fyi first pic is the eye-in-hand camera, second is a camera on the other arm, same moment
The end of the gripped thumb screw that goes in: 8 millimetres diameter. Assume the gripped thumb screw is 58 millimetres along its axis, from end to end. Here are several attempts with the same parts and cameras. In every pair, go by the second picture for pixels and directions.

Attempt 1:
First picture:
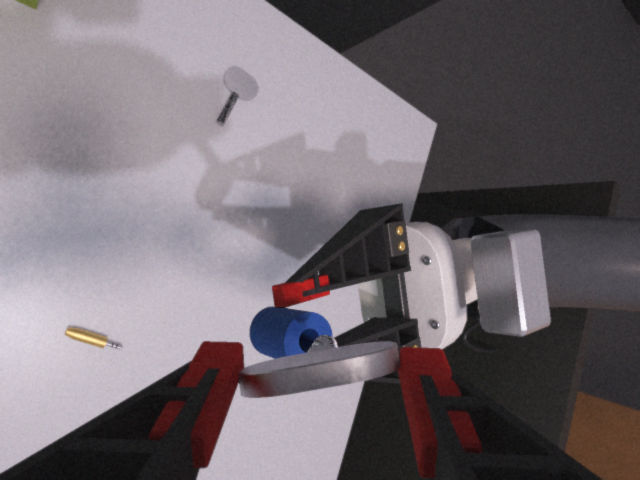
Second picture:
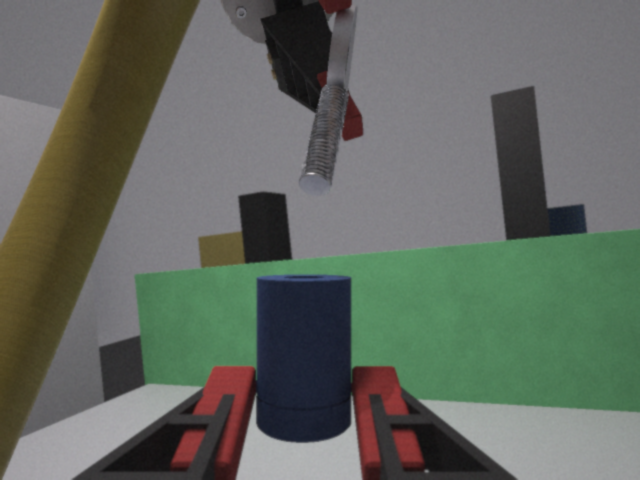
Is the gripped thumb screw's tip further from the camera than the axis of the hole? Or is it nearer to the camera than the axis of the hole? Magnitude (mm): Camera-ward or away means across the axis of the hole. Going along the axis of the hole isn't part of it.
6.2 mm further
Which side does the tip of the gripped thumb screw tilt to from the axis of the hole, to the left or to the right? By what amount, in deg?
10 deg left
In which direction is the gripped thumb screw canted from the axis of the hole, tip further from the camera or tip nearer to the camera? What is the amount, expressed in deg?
33 deg nearer
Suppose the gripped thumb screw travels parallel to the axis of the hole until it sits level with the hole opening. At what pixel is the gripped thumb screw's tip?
[314, 275]
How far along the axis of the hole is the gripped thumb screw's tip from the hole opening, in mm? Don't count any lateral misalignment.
20.9 mm

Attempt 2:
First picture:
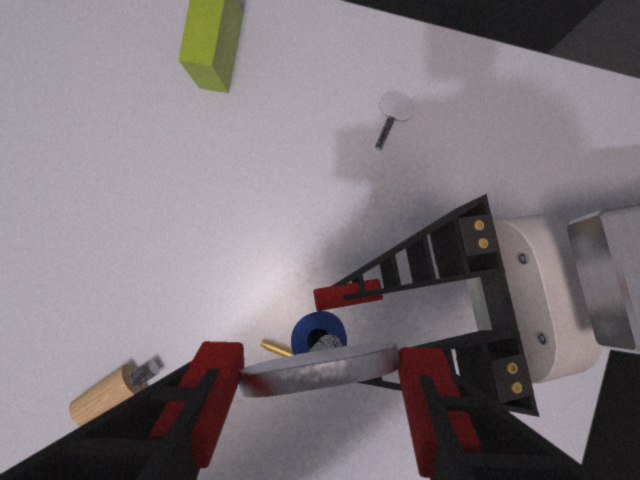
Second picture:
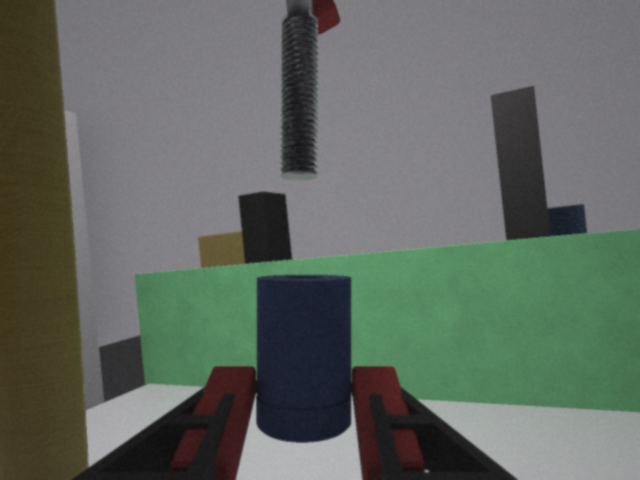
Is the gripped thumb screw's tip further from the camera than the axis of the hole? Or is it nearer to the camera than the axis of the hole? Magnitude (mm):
4.2 mm nearer
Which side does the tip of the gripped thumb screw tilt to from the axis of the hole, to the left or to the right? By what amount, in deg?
0 deg
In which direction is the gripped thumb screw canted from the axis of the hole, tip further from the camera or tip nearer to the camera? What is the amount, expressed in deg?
2 deg nearer
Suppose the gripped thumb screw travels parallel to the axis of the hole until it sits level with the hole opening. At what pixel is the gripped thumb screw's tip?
[298, 278]
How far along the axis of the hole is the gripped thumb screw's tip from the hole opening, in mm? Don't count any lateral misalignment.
21.2 mm
